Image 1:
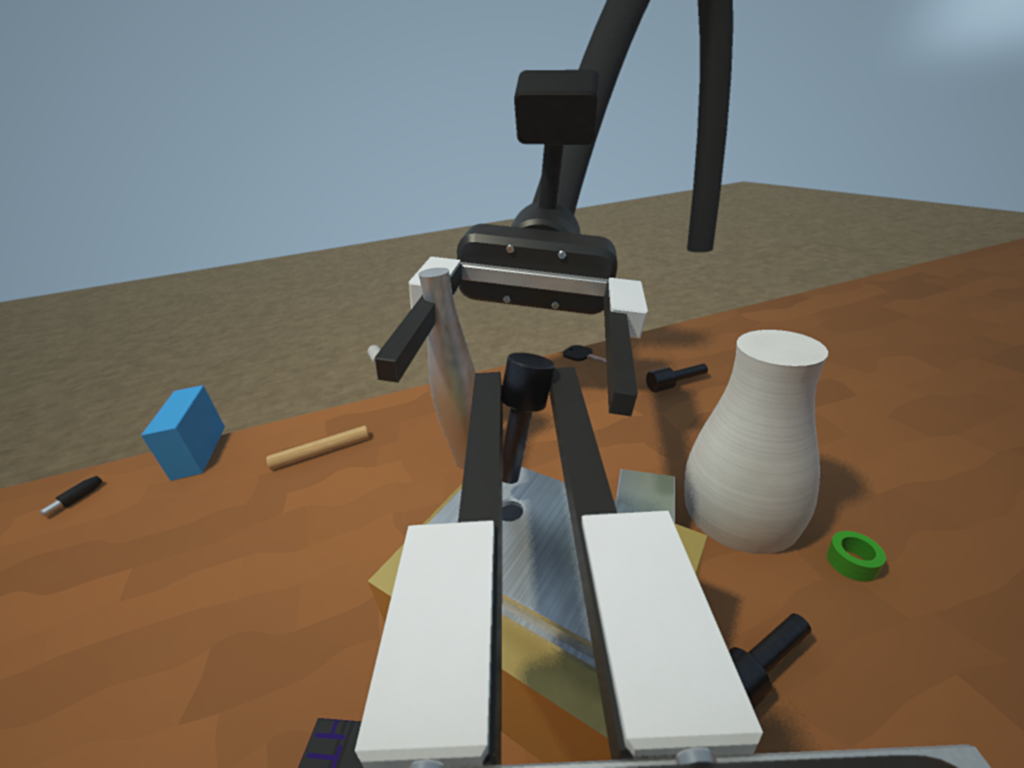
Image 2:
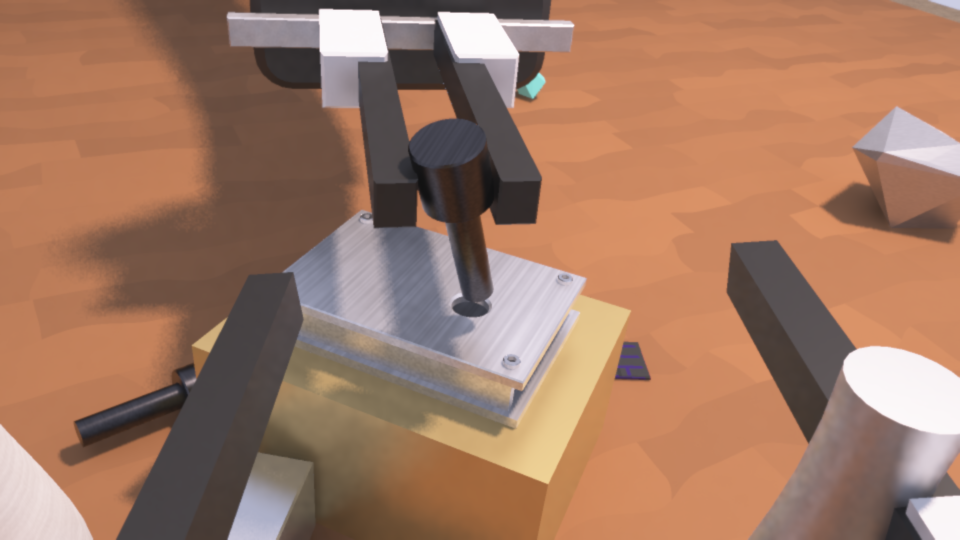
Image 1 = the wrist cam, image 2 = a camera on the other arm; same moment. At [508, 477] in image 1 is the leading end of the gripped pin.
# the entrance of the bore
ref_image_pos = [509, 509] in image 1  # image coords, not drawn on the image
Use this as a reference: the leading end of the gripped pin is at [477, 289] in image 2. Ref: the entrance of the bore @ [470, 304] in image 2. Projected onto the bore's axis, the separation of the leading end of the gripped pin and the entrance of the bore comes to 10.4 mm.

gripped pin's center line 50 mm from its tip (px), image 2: [447, 144]
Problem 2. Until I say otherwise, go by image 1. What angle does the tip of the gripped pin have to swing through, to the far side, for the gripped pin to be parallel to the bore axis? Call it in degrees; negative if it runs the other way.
10
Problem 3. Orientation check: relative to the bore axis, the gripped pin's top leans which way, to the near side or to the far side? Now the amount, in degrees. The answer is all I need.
far side, 10°
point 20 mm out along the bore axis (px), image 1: [505, 472]
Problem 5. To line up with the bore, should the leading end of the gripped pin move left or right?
left
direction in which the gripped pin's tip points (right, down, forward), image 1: [-0.17, 0.93, 0.32]
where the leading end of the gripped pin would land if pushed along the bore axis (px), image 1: [510, 495]
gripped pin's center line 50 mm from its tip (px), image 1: [531, 361]
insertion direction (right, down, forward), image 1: [0.09, 0.86, 0.50]
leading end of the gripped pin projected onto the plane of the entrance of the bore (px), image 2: [474, 320]
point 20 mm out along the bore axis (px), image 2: [476, 245]
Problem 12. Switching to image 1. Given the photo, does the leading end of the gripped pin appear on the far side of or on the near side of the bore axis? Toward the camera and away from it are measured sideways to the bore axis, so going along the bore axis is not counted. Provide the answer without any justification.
far side
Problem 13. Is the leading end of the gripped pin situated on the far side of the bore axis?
yes
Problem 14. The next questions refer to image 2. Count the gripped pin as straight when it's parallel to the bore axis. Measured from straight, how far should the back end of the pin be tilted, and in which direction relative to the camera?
15°, away from the camera
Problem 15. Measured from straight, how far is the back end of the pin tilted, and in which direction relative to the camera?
15°, toward the camera
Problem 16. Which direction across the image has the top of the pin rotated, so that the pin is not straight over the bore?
Left
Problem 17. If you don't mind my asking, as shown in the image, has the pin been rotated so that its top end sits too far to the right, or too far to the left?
Its top end sits 12° too far to the left.
